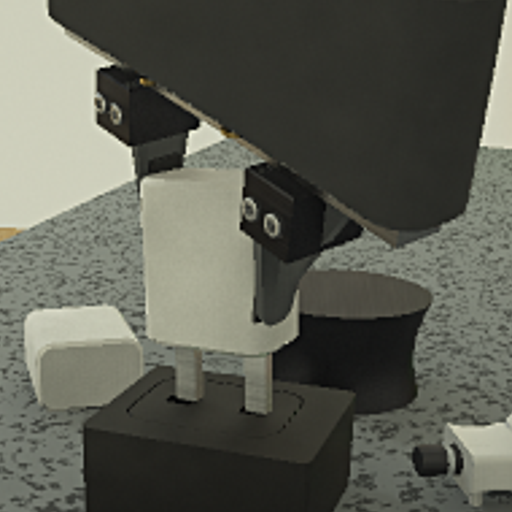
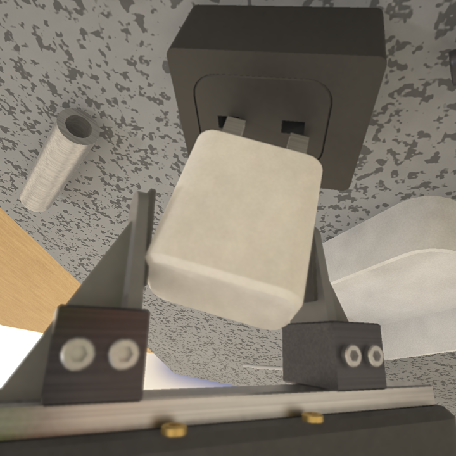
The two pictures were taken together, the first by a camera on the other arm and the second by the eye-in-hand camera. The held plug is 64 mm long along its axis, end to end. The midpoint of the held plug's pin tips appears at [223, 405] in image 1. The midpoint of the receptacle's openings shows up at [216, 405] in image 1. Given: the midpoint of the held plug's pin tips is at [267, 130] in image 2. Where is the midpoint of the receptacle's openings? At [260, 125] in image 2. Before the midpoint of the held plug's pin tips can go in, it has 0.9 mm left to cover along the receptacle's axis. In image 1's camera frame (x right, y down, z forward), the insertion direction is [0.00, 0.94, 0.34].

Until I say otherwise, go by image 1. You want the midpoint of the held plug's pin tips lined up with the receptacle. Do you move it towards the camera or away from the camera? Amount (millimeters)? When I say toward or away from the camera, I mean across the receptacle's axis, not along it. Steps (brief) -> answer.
Image 1: leading end at [223, 405], receptacle at [216, 405]
Image 2: leading end at [267, 130], receptacle at [260, 125]
Let g be the gap along the axis, d the offset away from image 1's camera, and s the offset to the right in image 1
s ≈ 2.0 mm
In image 1 it looks 0.1 mm out along the axis: 0.93 g + 0.37 d = 0.1
In image 2 it looks 1.1 mm out along the axis: 0.63 g - 0.67 d - 0.39 s = 1.1
Solving: g = 0.9 mm, d = -2.0 mm
Final answer: Away, 2.0 mm
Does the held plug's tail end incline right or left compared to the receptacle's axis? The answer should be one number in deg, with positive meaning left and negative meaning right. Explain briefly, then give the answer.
Leading end at [223, 405]
50 mm back along its center line: [219, 226]
If it were straight, that would be at [227, 226]
The difference has a component of 7.6 px left
At about 3.8 px/mm, that's 7.6 / 3.8 = 2.0 mm
Its tail end leans asin(2.0 / 50) = 2° that way, so its leading end points right
Final answer: 2
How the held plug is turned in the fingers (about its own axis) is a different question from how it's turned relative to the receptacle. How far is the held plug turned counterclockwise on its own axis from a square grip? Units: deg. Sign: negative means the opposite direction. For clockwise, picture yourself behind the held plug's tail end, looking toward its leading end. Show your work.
Across its leading end, its midline runs from [181, 397] to [268, 413]
Square in the fingers, that would run from [193, 392] to [256, 419]
So it's rolled about 21° counterclockwise
Final answer: 21
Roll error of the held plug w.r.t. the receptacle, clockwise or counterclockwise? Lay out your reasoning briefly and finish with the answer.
Across its leading end, its midline runs from [181, 397] to [268, 413]
Matched to the receptacle, that would run from [176, 400] to [272, 410]
So it's rolled about 11° clockwise
Final answer: Clockwise
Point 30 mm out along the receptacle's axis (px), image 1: [218, 301]
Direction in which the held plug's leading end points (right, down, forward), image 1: [0.04, 0.95, 0.32]
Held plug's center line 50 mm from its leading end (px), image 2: [231, 252]
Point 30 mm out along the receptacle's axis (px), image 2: [244, 190]
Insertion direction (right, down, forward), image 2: [0.21, -0.80, 0.56]
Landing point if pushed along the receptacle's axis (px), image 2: [267, 128]
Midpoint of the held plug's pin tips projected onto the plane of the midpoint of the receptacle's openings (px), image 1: [223, 408]
